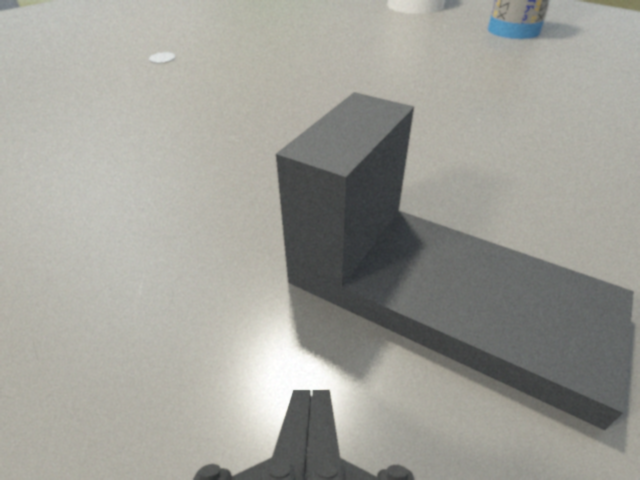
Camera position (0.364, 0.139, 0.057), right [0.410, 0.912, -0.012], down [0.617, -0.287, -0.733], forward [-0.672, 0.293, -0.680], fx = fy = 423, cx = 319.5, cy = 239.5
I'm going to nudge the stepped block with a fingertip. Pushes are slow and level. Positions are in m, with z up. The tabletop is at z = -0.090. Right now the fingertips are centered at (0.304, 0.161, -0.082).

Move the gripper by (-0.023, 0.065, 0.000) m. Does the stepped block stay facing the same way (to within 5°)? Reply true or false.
false

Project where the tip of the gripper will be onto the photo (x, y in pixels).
(433, 302)

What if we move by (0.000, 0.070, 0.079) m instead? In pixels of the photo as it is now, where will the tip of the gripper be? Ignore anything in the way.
(555, 166)
